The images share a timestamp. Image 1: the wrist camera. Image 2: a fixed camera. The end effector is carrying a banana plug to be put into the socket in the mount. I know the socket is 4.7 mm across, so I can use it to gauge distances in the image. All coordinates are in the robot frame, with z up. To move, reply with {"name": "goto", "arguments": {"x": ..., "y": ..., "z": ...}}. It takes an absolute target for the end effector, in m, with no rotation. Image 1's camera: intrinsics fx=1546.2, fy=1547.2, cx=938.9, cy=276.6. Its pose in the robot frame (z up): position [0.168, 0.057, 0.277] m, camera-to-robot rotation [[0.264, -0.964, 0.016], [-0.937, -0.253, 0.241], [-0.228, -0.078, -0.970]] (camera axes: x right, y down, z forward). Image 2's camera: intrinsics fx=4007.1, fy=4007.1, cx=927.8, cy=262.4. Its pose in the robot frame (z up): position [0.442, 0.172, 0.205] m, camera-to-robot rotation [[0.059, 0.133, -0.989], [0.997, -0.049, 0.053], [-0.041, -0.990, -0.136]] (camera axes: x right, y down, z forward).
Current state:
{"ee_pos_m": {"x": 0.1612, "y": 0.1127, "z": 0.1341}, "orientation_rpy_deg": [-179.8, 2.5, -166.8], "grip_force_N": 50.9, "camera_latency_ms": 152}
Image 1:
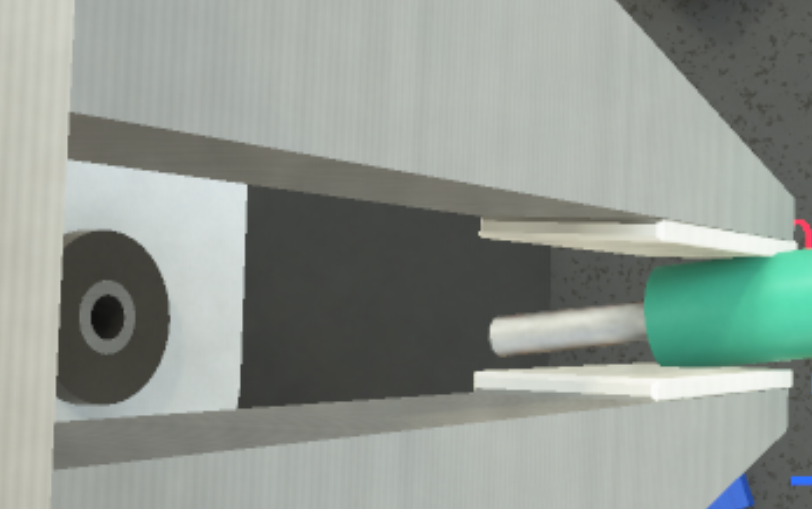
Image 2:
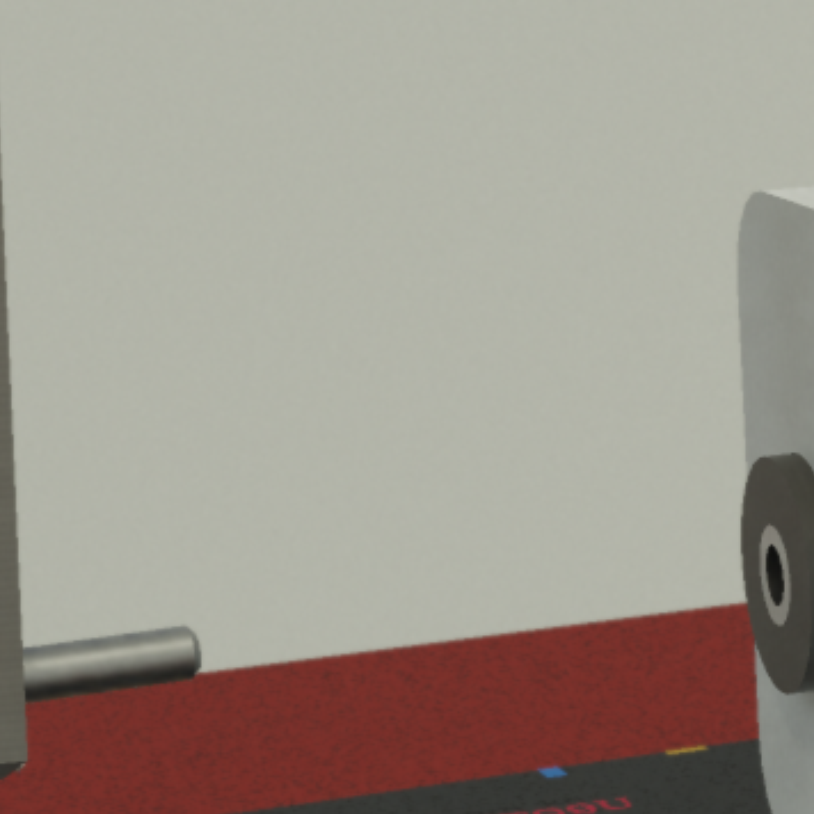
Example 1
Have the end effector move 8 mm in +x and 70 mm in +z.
{"name": "goto", "arguments": {"x": 0.1692, "y": 0.1127, "z": 0.2041}}
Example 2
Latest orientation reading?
[-179.8, 2.5, -166.8]
